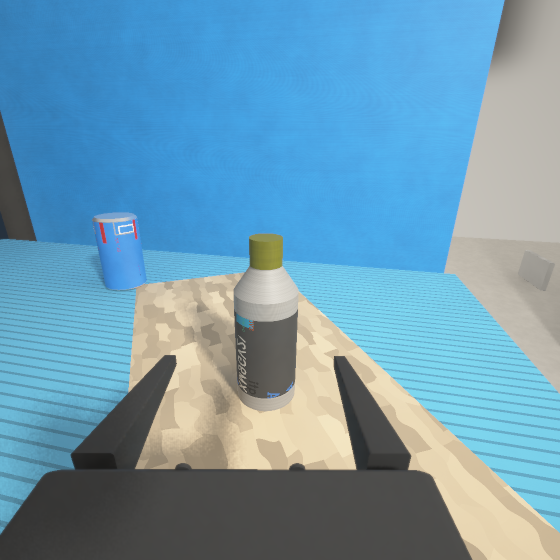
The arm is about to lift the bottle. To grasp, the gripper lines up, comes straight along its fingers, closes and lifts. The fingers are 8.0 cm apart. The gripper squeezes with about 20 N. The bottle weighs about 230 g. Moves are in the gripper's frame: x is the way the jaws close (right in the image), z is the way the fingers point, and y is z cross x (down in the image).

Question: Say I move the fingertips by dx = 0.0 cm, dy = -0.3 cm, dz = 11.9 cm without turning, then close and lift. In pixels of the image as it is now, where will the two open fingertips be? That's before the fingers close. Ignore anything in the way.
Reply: [217, 272] and [311, 273]

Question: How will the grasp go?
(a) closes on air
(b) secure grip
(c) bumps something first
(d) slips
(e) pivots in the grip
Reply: b

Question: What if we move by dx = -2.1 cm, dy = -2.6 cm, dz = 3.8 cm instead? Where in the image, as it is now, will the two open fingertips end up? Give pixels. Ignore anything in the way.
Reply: [154, 283] and [290, 284]

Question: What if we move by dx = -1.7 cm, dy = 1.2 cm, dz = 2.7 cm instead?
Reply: [163, 348] and [297, 349]

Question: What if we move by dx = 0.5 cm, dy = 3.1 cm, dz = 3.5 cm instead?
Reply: [204, 366] and [328, 367]

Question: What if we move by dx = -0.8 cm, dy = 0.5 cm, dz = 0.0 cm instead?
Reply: [160, 367] and [316, 368]
